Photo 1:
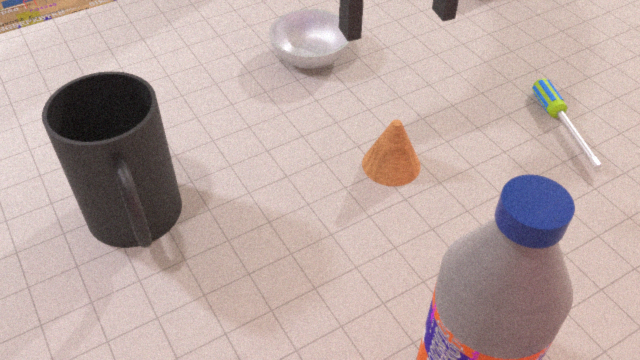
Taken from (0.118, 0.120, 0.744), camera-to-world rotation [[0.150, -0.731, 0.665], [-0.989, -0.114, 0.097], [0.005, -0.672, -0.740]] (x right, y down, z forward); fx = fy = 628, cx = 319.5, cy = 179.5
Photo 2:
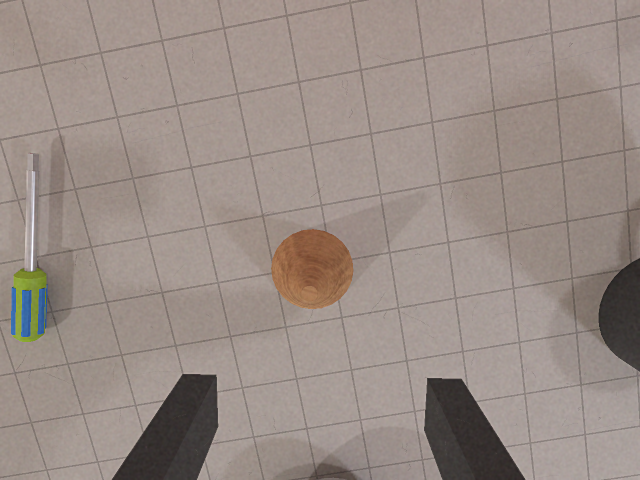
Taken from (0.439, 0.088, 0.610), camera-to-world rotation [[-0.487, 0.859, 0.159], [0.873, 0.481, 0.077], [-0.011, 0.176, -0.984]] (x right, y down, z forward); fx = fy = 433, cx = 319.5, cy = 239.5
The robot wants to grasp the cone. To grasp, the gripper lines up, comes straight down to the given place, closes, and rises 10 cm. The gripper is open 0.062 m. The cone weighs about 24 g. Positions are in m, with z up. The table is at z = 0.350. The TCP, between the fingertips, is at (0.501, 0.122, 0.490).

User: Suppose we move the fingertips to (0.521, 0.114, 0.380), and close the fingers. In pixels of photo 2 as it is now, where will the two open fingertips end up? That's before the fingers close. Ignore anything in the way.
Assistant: (237, 315) and (348, 317)

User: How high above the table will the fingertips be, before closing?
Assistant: 0.030 m

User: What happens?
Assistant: A finger catches its edge, and pushes it aside.

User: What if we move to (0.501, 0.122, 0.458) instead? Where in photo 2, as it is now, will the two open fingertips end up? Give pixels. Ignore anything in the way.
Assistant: (239, 352) and (404, 354)

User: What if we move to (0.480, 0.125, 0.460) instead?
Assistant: (272, 312) and (443, 314)

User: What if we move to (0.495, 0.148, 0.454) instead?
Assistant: (308, 367) and (468, 369)
